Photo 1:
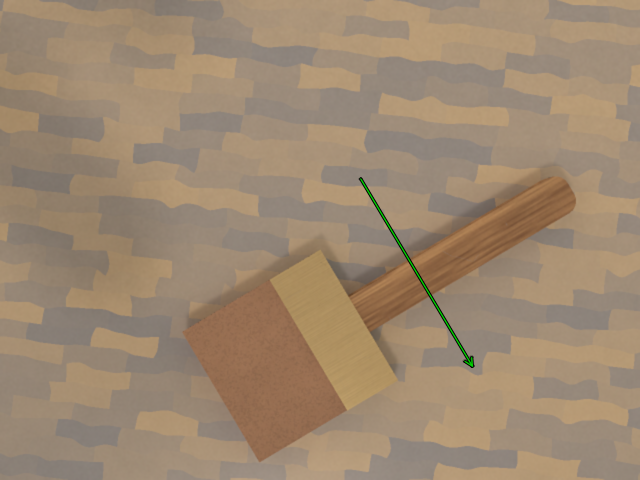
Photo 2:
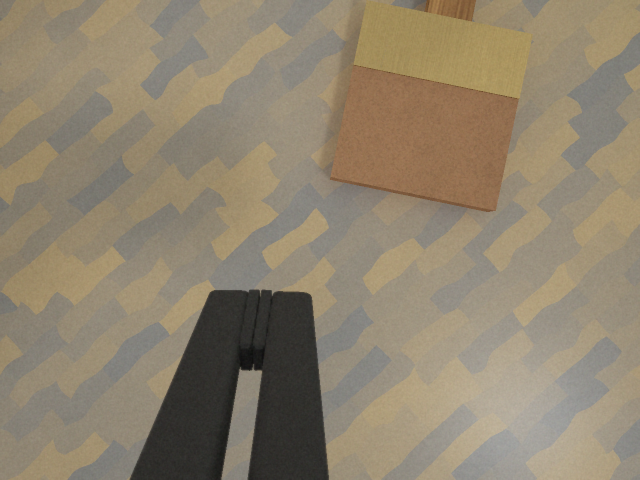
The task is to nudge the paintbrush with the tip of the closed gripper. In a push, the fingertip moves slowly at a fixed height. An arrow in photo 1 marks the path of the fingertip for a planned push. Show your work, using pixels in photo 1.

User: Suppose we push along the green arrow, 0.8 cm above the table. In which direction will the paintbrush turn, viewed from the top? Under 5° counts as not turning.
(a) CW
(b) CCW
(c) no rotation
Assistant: Center of mass: (348, 319)
Path: (360, 178) to (472, 366)
Looking along the push, its line passes 3.7 cm left of the center of mass.
Pushing on the left turns it clockwise.
Answer: a
